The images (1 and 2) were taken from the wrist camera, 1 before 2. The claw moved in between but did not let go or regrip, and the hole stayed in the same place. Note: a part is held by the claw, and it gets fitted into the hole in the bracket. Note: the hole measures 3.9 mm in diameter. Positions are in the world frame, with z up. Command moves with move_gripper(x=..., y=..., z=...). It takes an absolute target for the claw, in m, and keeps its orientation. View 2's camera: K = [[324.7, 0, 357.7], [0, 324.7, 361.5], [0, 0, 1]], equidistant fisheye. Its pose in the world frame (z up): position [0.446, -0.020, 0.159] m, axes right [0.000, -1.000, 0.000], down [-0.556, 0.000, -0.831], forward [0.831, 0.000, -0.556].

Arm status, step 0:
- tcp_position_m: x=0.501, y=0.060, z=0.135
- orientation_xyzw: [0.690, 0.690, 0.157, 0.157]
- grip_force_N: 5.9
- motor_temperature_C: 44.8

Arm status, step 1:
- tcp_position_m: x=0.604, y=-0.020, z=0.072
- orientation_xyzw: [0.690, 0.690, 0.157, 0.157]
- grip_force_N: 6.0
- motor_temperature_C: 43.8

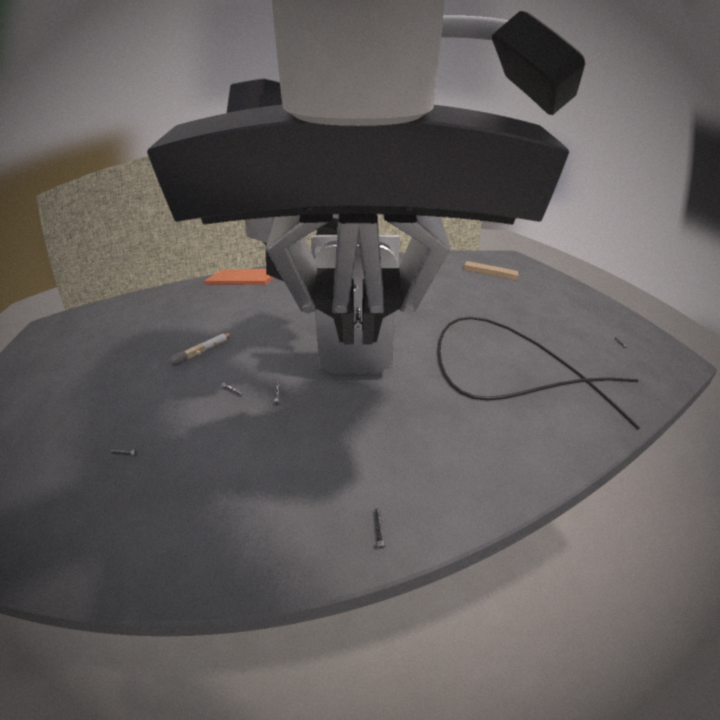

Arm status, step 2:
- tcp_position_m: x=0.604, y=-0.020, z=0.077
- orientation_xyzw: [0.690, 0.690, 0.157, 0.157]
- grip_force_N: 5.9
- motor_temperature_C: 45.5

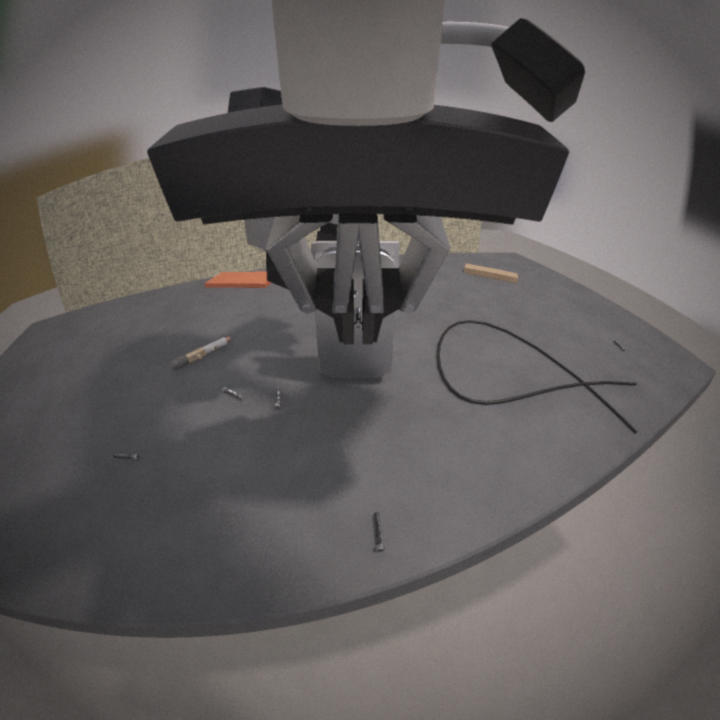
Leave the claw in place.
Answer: move_gripper(x=0.604, y=-0.020, z=0.077)

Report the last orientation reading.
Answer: [0.690, 0.690, 0.157, 0.157]
